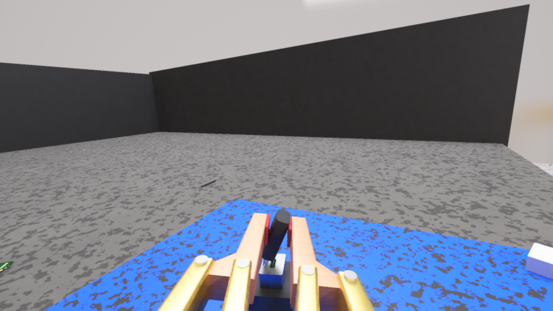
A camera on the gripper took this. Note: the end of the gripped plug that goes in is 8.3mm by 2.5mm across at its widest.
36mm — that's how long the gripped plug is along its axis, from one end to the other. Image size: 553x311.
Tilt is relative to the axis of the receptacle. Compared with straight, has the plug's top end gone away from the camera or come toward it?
Toward
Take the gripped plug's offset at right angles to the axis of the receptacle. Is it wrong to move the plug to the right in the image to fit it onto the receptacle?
No
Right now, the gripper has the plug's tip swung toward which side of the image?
Left
